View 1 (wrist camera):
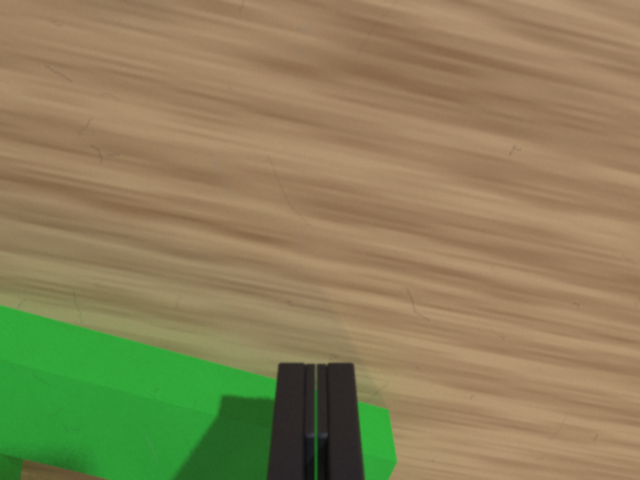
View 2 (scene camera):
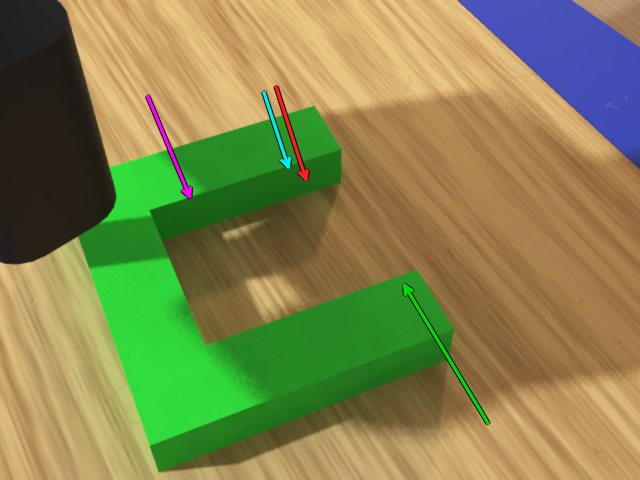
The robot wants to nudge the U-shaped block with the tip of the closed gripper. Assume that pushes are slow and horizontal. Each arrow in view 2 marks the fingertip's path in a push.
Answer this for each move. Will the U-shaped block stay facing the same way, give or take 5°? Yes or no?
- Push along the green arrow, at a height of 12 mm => No
